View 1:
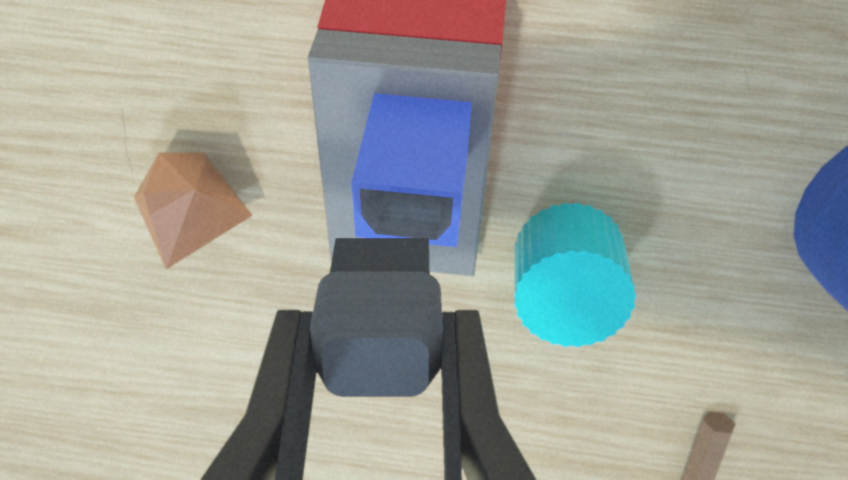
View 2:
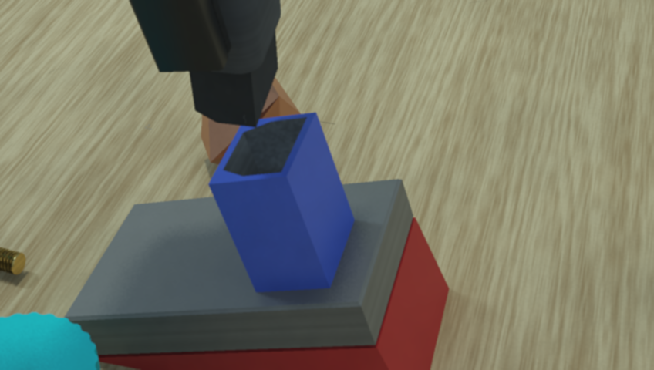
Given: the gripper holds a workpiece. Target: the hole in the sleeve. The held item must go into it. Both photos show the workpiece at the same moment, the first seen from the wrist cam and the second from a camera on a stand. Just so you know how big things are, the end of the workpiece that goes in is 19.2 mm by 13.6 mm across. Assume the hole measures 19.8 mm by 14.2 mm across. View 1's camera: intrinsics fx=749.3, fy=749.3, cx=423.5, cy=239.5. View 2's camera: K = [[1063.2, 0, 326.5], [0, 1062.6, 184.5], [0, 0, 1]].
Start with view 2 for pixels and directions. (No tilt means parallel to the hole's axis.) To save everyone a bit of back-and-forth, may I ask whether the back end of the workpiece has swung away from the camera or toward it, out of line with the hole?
Toward

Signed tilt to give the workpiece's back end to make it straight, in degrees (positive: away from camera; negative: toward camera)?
+14°

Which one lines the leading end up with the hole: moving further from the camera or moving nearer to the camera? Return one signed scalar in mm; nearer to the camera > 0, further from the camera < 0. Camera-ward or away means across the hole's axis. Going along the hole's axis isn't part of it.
+5

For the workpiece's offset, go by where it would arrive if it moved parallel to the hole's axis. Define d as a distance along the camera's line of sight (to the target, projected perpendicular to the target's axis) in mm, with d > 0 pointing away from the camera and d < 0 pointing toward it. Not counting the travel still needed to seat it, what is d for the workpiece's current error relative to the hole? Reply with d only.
5

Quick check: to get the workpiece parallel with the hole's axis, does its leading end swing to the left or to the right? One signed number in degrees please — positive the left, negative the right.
-12

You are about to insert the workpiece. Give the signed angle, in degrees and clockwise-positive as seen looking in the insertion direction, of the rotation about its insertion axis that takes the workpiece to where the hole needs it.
+2°
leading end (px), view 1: (383, 264)
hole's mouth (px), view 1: (406, 215)
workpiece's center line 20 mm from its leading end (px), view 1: (378, 323)
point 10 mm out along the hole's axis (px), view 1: (399, 250)
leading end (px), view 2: (235, 94)
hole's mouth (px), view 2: (263, 147)
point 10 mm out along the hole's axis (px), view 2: (247, 107)
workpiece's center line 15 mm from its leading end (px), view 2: (229, 35)
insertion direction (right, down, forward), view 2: [0.29, 0.79, 0.53]
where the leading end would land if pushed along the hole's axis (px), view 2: (253, 139)
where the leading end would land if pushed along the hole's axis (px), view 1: (390, 224)

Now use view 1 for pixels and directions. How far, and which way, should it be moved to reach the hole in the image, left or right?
3 mm right
